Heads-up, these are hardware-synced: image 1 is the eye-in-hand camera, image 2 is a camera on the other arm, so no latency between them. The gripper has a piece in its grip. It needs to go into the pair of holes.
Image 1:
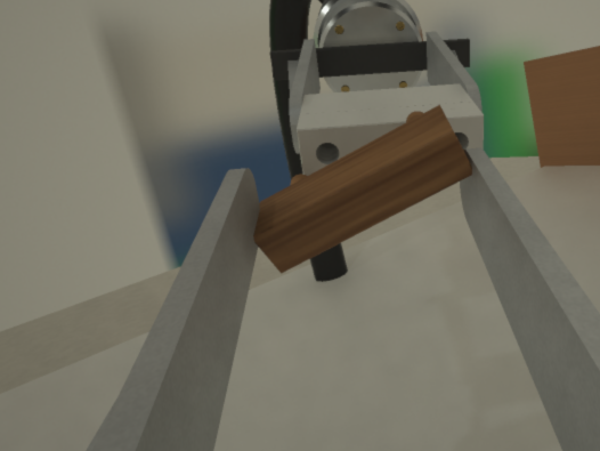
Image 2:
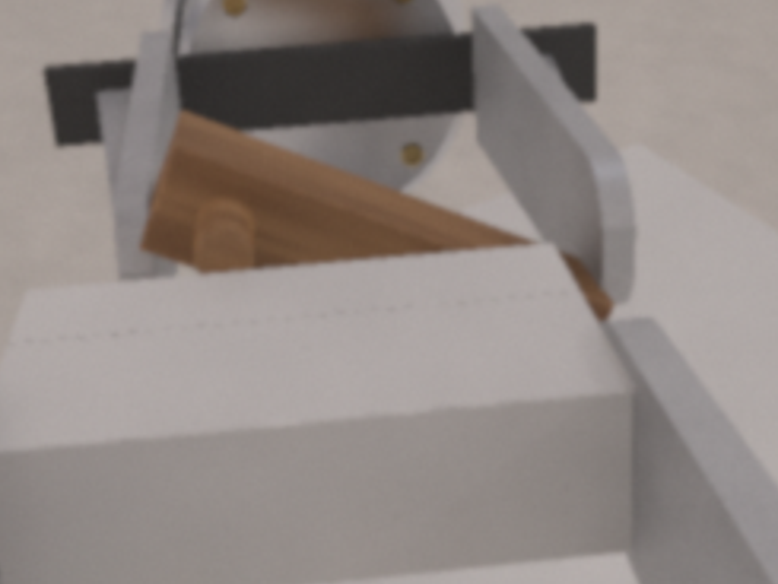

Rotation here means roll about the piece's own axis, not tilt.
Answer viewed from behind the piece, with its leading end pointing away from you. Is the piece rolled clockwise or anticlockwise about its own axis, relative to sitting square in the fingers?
Anticlockwise
